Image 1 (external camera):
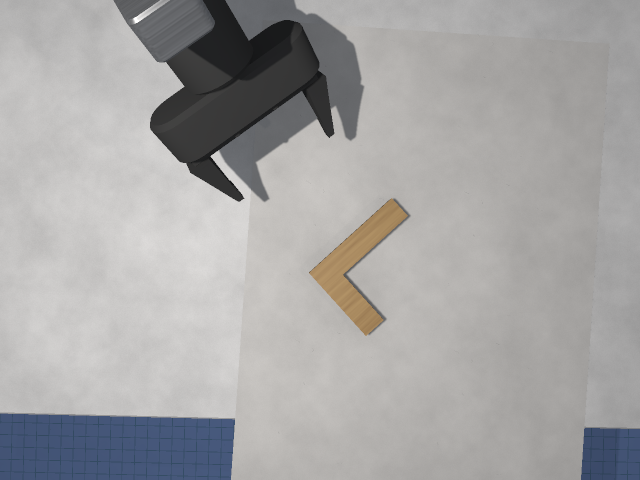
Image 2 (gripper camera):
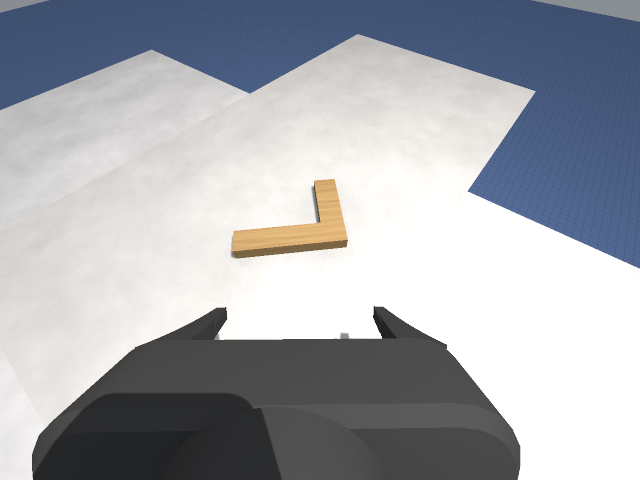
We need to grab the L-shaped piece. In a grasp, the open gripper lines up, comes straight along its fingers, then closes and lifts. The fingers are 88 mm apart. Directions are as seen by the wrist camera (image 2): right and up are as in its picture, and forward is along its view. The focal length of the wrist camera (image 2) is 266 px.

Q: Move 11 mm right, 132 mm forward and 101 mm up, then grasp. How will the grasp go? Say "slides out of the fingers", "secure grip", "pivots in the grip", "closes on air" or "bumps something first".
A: secure grip

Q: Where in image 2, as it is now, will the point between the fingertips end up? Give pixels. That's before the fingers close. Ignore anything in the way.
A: (319, 187)

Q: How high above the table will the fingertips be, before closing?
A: 13 mm
